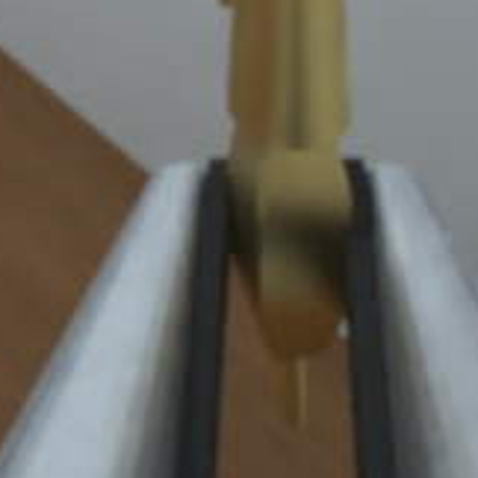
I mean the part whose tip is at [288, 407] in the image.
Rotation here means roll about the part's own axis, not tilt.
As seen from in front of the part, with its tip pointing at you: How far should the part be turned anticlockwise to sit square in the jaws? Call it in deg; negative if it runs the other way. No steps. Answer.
15
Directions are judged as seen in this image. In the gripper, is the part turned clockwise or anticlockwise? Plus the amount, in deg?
anticlockwise, 15°
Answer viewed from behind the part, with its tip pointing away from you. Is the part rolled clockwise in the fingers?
no
